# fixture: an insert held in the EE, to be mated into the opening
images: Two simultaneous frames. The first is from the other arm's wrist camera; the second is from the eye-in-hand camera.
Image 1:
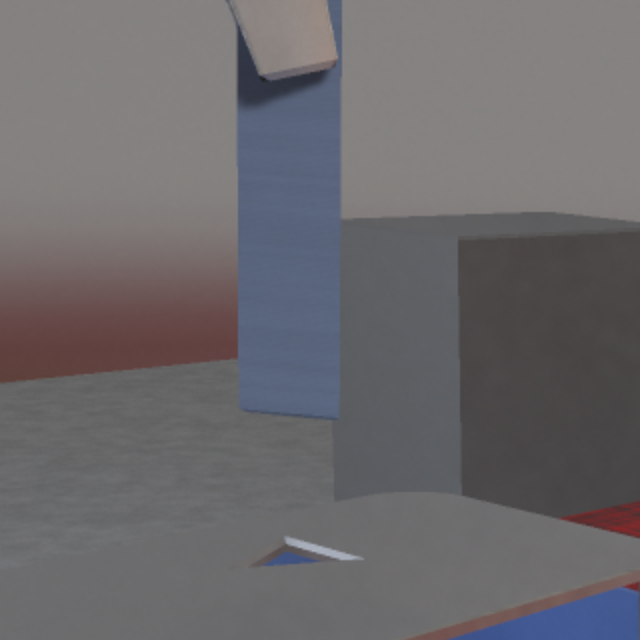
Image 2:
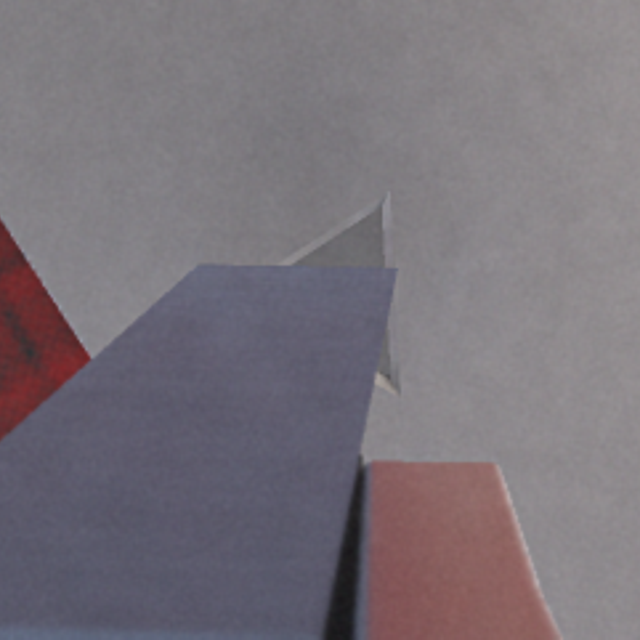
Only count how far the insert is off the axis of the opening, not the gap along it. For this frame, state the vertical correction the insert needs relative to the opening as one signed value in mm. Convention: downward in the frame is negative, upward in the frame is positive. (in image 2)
-2.7 mm
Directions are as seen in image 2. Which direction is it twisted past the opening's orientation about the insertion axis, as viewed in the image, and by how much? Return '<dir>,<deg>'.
clockwise,33.6
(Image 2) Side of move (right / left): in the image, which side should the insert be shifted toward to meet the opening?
Right
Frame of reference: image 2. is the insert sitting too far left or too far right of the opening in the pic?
too far left
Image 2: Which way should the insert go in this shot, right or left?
It should go right.
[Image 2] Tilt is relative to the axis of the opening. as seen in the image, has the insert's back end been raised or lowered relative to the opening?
it's been raised.
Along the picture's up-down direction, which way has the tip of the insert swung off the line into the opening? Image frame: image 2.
Downward
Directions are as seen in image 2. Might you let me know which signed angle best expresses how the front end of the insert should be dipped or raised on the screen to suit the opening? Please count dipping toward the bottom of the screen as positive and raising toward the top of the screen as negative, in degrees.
-2.2°
